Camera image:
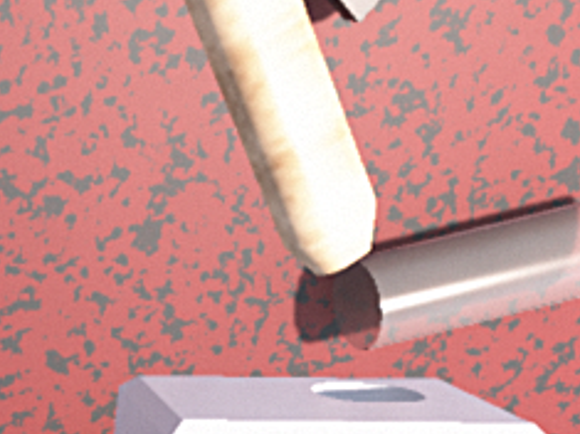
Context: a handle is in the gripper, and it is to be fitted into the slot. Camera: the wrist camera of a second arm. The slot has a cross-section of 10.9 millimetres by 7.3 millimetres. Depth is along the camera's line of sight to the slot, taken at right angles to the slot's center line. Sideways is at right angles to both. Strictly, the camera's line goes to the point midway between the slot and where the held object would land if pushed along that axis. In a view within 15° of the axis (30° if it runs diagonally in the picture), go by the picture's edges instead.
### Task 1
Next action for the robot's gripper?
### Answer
Tilt the handle's back end 27° to the right and 14° further from the camera, pivoting on its leading end. Roll it 16° clockwise, as seen from its back end. Move the handle 4.7 mm to the right and 2.7 mm nearer to the camera. Then guide it straight in.
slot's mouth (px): [368, 392]
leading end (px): [342, 260]
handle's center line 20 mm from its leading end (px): [270, 73]
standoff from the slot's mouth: 12.6 mm
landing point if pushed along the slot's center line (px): [320, 381]
